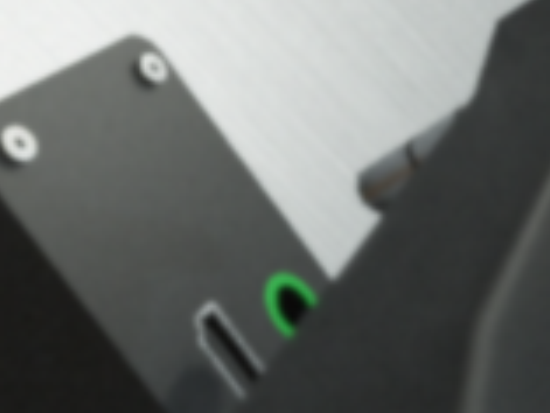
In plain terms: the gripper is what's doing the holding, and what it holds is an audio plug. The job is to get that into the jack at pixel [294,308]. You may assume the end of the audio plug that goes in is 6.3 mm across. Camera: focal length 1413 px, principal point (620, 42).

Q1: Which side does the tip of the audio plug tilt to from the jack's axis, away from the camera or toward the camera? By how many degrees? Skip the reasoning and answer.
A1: 0 degrees
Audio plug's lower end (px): (367, 195)
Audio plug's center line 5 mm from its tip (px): (398, 176)
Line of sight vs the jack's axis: 54 degrees
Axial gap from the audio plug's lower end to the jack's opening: 16.9 mm
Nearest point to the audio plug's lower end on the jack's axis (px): (394, 246)
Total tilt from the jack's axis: 0 degrees
